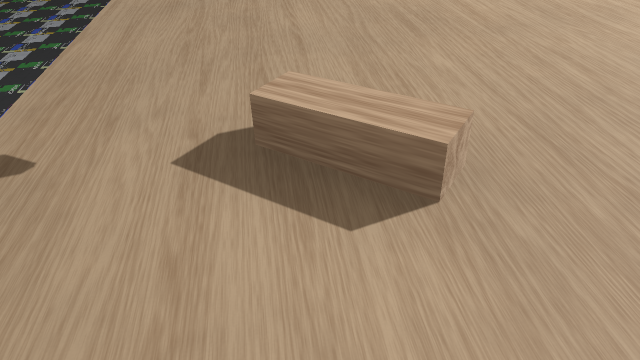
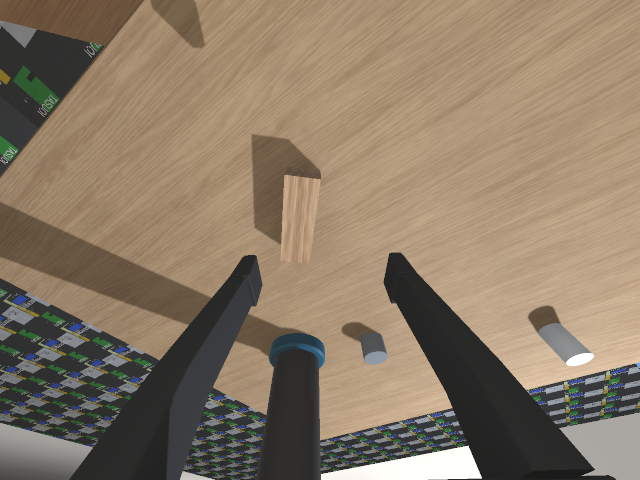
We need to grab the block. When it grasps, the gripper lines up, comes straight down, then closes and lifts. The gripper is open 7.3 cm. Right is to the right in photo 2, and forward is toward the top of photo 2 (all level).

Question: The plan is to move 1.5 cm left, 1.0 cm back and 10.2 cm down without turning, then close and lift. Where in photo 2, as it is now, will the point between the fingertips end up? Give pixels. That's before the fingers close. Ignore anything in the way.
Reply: [304, 210]

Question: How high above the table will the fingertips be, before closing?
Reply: 1.1 cm

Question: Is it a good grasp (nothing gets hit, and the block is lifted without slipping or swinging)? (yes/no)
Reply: yes

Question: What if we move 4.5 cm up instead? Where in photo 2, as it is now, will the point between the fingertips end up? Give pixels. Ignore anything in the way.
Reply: [326, 341]

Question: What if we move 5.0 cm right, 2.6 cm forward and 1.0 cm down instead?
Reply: [413, 221]
